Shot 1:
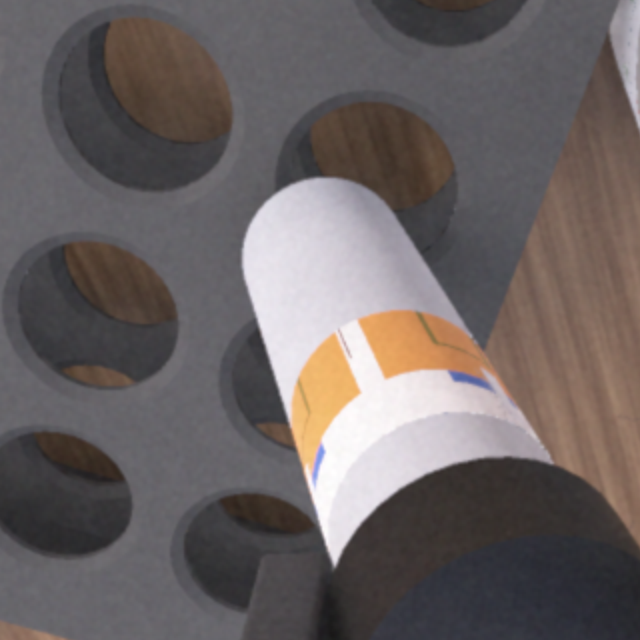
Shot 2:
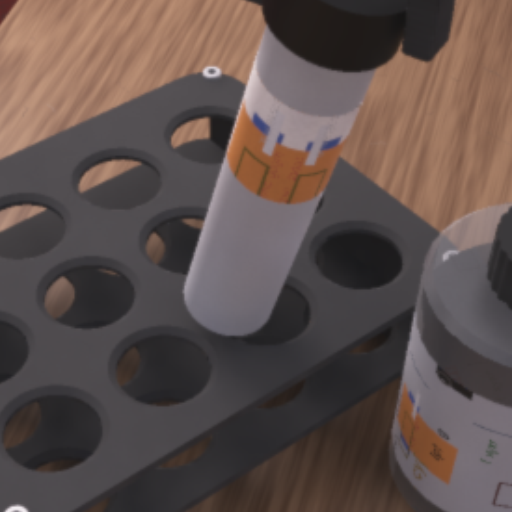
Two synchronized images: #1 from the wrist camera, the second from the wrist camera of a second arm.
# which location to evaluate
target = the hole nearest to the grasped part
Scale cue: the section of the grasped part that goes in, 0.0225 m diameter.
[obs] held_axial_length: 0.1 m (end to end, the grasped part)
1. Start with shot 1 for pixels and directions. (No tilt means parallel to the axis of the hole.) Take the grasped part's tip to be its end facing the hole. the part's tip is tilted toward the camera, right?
no
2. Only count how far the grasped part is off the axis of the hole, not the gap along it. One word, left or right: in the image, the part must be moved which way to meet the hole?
right
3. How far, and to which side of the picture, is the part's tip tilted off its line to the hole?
14° to the left
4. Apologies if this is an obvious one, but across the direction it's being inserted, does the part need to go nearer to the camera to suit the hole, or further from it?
nearer
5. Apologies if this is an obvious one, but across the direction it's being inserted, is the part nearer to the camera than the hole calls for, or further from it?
further
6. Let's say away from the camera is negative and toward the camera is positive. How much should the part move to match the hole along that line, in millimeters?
+9 mm
